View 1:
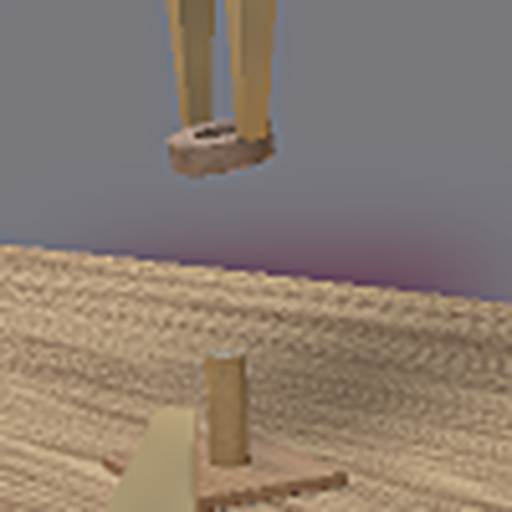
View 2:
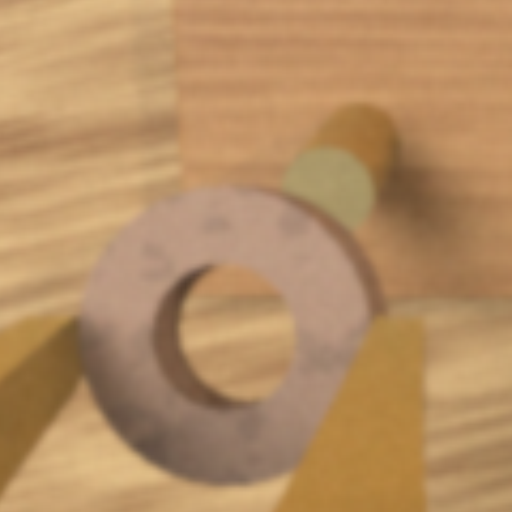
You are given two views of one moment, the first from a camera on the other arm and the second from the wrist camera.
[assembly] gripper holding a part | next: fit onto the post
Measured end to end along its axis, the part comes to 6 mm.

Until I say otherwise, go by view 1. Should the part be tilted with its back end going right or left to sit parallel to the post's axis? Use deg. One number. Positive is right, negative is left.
8
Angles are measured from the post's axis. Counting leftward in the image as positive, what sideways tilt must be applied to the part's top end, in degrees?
-8°
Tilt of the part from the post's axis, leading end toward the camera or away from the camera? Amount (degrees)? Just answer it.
Away, 10°
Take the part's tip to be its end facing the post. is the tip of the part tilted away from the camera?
yes
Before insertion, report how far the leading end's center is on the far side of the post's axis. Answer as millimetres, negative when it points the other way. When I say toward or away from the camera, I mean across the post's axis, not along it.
0
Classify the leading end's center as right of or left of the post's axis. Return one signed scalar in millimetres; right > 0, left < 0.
1
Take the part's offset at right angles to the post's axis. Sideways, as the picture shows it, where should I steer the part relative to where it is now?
Further left
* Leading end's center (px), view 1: [224, 160]
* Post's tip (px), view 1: [225, 353]
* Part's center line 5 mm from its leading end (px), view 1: [219, 137]
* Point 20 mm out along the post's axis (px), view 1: [222, 258]
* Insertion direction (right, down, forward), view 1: [0.02, 0.98, 0.19]
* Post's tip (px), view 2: [327, 192]
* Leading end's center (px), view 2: [248, 329]
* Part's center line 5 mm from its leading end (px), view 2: [228, 335]
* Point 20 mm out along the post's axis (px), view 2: [293, 246]
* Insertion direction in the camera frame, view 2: [0.03, -0.26, 0.96]
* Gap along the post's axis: 40 mm
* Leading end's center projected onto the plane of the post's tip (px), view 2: [327, 203]
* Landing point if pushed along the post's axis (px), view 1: [230, 352]
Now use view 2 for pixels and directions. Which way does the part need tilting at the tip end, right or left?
Left
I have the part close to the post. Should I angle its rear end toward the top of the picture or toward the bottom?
Bottom
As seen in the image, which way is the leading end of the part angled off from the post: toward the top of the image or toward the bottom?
bottom
